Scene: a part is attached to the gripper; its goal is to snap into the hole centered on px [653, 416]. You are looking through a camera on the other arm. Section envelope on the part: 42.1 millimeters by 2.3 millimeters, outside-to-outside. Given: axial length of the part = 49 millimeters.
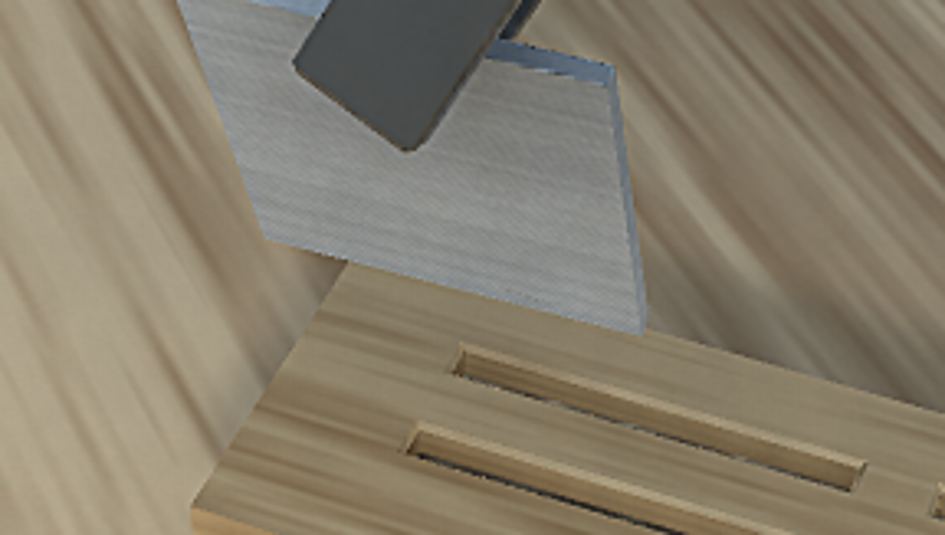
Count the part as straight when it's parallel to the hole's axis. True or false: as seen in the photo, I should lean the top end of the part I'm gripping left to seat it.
False

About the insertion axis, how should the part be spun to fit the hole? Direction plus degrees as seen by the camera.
CW 2°

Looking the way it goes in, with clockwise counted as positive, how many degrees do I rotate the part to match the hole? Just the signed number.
+2

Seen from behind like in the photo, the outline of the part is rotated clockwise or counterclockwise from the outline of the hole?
counterclockwise

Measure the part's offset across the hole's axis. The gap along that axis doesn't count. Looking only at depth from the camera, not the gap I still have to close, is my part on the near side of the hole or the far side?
It's on the far side.

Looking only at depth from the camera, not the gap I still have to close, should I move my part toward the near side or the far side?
Toward the near side.

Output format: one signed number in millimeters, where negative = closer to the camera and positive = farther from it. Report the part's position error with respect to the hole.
11.3

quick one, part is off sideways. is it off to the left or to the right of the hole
to the left

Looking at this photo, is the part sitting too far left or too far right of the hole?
It's sitting too far left.

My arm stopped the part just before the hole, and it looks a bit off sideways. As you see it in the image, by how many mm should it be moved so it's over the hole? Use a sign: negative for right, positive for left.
-21.4 mm

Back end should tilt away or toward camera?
away

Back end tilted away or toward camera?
toward

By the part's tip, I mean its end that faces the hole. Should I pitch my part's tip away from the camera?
No.
